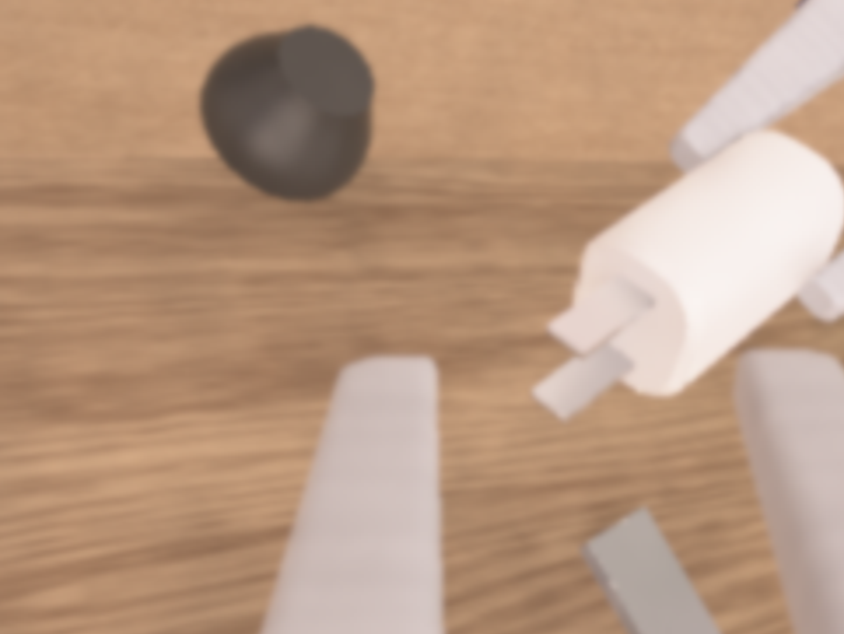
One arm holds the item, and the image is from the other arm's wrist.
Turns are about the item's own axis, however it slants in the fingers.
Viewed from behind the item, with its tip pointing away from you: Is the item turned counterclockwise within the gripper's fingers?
No
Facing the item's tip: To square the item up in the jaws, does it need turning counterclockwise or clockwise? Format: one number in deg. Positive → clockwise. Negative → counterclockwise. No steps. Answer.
+20
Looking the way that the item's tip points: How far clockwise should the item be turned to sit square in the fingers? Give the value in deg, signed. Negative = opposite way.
-20
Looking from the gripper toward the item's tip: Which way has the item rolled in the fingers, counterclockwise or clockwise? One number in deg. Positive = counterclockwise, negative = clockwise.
-20
